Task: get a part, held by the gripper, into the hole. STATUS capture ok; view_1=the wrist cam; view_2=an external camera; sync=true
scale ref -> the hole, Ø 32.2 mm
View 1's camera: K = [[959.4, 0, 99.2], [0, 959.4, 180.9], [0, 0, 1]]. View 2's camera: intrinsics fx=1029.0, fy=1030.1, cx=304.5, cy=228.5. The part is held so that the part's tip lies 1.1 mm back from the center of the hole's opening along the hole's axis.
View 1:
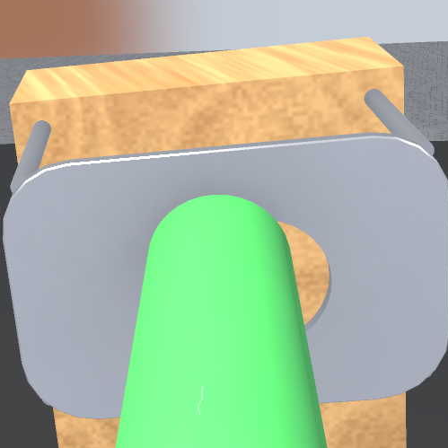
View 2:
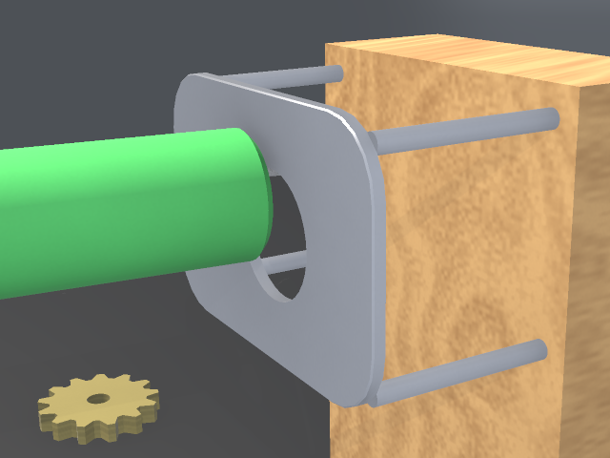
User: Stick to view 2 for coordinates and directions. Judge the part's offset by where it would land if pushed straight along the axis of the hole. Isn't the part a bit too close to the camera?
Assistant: No
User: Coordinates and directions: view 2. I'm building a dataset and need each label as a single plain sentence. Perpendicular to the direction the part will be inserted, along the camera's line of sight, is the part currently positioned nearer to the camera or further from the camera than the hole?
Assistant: It is positioned further from the camera.
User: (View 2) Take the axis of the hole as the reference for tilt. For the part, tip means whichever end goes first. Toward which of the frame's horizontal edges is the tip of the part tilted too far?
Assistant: Toward the bottom edge
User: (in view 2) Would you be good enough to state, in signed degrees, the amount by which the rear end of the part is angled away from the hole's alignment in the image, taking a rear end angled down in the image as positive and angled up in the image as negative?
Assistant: -2°
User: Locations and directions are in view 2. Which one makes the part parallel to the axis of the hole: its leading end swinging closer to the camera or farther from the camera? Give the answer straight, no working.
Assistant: farther
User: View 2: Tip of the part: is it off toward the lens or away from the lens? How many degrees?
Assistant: Toward the lens, 4°
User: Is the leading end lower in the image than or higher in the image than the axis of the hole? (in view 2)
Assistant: higher
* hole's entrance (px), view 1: (260, 285)
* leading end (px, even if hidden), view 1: (218, 258)
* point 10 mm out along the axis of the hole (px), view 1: (266, 305)
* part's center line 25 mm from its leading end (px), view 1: (219, 307)
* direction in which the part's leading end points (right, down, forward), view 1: [0.11, -0.32, 0.94]
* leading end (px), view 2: (249, 193)
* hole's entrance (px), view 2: (272, 234)
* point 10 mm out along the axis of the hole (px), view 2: (233, 241)
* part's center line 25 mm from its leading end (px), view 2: (148, 206)
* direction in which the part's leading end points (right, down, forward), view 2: [0.90, -0.13, 0.41]
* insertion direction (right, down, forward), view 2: [0.87, -0.16, 0.47]
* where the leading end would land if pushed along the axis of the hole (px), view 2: (253, 193)
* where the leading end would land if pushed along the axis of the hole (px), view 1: (218, 256)
